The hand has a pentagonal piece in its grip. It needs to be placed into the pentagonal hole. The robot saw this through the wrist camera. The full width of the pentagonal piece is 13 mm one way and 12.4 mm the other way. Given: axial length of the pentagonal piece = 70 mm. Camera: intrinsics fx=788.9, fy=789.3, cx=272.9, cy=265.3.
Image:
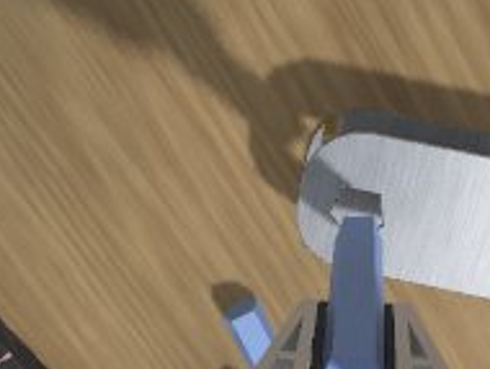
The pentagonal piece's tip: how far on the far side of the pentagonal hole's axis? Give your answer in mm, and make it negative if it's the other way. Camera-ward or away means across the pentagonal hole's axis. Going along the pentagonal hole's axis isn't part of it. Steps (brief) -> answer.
Tip at [358, 235], pentagonal hole at [357, 212]
Gap along the axis ≈ 9.6 mm
Pushed straight in, it lands at [359, 221]
Its miss has a component of 9.3 px away from the camera
Scale that way ≈ 3.31 px/mm
Offset = 9.3 / 3.31 = 2.8 mm
Answer: 2.8

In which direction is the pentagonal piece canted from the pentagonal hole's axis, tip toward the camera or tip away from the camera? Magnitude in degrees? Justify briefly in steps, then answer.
If it were straight, the pentagonal piece would be seen about 24° from end-on
It's seen about 24° from end-on
Its rear end leans 24 - 24 = 0°
Answer: 0°

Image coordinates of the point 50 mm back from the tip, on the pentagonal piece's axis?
[354, 329]

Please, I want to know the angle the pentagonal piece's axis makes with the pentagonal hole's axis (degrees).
0°
